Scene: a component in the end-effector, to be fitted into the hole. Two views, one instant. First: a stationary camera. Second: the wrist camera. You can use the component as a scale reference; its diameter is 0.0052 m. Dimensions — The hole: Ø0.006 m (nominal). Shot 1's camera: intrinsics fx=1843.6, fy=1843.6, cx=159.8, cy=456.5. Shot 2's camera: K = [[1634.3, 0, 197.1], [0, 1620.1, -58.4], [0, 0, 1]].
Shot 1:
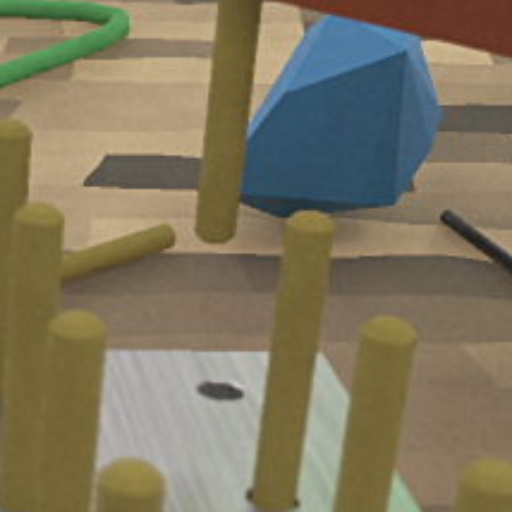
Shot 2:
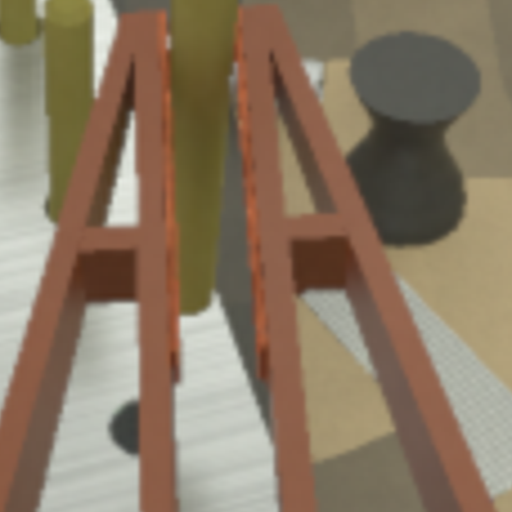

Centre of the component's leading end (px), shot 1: (213, 239)
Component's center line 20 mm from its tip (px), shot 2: (194, 169)
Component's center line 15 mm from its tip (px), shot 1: (226, 123)
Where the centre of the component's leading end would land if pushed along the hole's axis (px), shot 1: (198, 374)
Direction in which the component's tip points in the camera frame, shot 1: [-0.09, 0.89, 0.45]
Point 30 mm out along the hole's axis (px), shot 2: (145, 256)
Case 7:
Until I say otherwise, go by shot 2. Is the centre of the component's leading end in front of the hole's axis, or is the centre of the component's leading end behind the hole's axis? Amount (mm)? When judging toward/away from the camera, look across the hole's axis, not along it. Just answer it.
3.4 mm behind
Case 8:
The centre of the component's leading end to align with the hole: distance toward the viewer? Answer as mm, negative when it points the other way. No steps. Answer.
3.4
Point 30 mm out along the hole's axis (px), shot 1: (247, 165)
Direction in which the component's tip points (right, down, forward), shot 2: [-0.04, 0.72, 0.69]
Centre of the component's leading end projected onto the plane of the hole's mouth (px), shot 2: (180, 399)
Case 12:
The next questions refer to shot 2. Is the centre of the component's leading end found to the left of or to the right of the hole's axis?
Right
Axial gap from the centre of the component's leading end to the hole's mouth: 18.6 mm
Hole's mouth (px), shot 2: (140, 426)
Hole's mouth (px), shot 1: (221, 390)
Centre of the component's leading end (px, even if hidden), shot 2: (186, 298)
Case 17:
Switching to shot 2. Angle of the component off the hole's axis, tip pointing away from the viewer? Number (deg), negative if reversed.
0
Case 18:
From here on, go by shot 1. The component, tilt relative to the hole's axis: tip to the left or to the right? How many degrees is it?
0°
